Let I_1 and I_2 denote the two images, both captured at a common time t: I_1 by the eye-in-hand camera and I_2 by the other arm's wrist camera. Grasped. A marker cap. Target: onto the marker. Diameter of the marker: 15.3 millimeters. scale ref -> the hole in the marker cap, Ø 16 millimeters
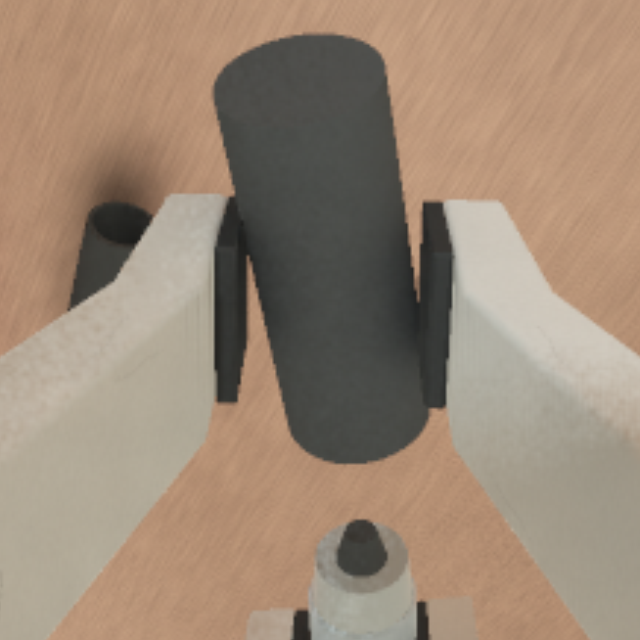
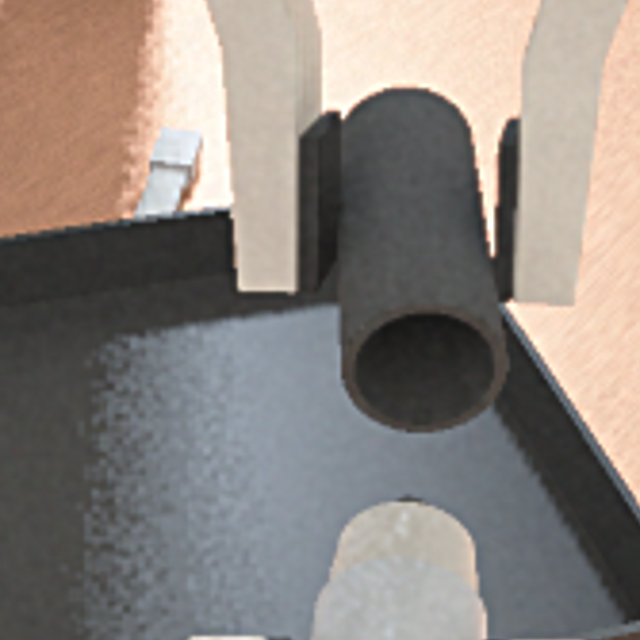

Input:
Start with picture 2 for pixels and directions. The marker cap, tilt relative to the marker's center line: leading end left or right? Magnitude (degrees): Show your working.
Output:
Leading end at [424, 369]
50 mm back along its center line: [404, 151]
If it were straight, that would be at [442, 149]
The difference has a component of 37.9 px left
At about 7.41 px/mm, that's 37.9 / 7.41 = 5.1 mm
Its rear end leans asin(5.1 / 50) = 6° that way, so its leading end points right
Final answer: 6 degrees right
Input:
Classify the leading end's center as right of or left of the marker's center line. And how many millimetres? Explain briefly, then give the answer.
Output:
Leading end at [424, 369], marker at [409, 513]
Gap along the axis ≈ 24.7 mm
Pushed straight on, it lands at [412, 513]
Its miss has a component of 2.8 px right
Scale that way ≈ 9.71 px/mm
Offset = 2.8 / 9.71 = 0.3 mm
Final answer: 0.3 mm right
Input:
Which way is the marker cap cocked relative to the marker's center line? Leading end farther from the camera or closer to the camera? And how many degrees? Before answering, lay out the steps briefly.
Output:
Leading end at [424, 369]
50 mm back along its center line: [404, 151]
If it were straight, that would be at [442, 149]
The difference has a component of 4.0 px farther from the camera
At about 6.3 px/mm, that's 4.0 / 6.3 = 0.6 mm
Its rear end leans asin(0.6 / 50) = 1° that way, so its leading end points closer to the camera
Final answer: 1 degree closer
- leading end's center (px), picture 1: [359, 412]
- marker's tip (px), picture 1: [360, 531]
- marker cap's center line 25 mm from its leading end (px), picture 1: [332, 266]
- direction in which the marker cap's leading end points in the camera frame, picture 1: [0.16, 0.78, 0.61]
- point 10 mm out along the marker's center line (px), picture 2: [415, 451]
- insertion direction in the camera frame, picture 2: [-0.07, 0.74, -0.67]
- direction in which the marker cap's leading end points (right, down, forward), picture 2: [0.03, 0.74, -0.68]
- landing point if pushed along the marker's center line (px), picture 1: [362, 531]
